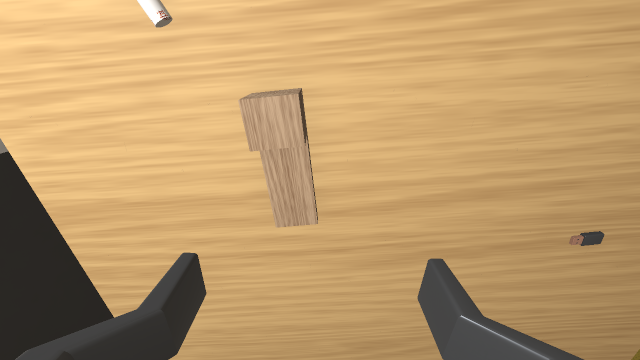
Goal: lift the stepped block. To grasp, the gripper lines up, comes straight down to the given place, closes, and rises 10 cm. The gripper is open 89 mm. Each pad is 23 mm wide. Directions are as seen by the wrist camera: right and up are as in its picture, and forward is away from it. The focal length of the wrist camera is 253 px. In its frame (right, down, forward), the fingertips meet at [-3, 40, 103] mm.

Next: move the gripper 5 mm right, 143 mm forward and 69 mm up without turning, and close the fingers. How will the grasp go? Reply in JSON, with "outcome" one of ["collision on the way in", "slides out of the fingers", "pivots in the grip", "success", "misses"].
{"outcome": "collision on the way in"}
